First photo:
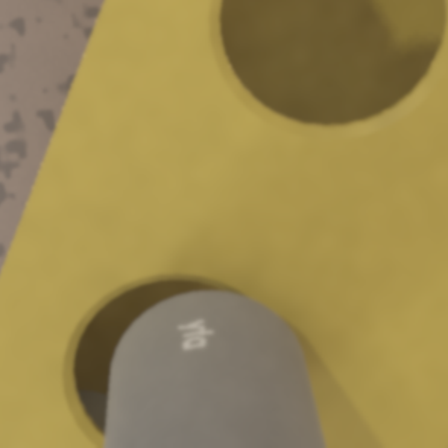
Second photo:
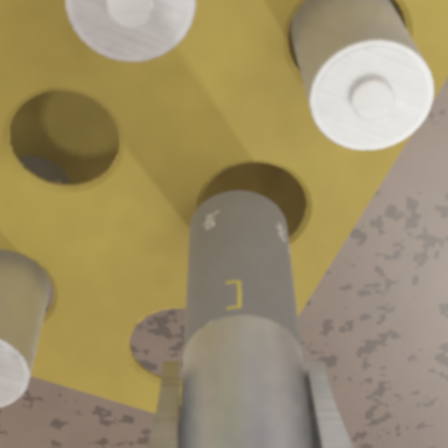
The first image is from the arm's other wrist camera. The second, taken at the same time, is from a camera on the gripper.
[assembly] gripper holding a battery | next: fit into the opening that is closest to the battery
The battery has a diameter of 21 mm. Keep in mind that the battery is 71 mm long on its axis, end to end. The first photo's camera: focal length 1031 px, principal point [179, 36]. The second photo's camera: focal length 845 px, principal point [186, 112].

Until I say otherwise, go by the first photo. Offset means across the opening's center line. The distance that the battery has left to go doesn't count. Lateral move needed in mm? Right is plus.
-3.5 mm
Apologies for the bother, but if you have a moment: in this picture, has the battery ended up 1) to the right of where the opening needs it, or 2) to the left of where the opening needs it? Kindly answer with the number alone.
1
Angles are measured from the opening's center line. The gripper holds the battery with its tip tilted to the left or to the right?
The tip is tilted to the left.
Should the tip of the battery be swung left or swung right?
It should be swung right.
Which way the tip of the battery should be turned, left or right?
It should be turned to the right.
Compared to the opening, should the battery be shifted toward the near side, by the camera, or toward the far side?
Toward the far side, 2.6 mm.
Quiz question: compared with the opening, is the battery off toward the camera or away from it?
Toward it
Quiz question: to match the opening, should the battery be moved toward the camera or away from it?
Away from it
